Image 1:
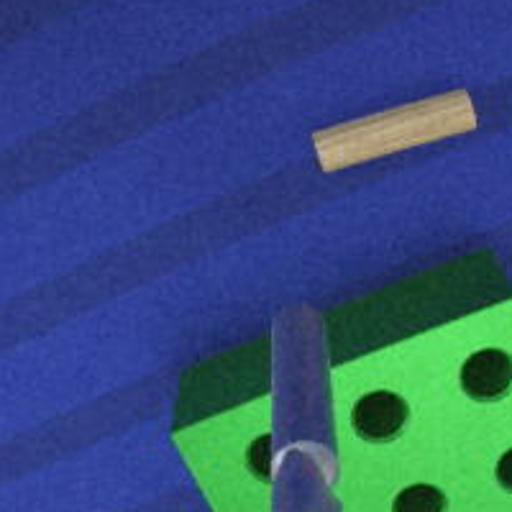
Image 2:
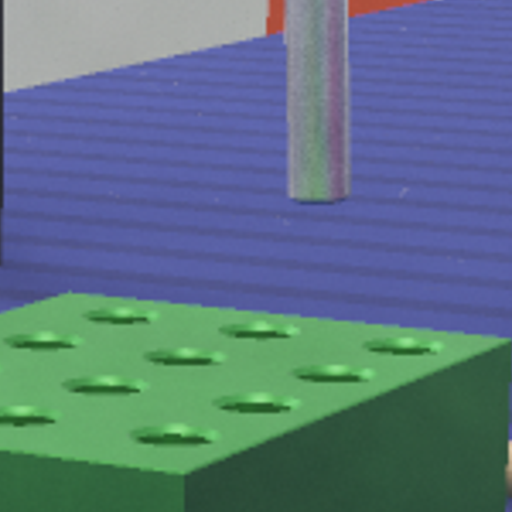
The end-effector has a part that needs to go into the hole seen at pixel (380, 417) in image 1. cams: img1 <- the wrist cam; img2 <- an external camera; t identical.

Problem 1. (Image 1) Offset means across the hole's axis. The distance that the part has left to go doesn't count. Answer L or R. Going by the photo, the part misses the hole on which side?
L
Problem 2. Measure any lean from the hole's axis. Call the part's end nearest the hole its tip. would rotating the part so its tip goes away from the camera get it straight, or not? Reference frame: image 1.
yes
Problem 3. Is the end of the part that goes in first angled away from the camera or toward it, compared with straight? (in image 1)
toward
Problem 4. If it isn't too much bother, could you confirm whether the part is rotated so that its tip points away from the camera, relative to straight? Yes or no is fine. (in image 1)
No
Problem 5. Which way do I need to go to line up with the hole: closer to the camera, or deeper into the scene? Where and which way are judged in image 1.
Deeper into the scene.
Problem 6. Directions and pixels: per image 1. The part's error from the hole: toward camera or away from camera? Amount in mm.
Toward camera, 30.0 mm.
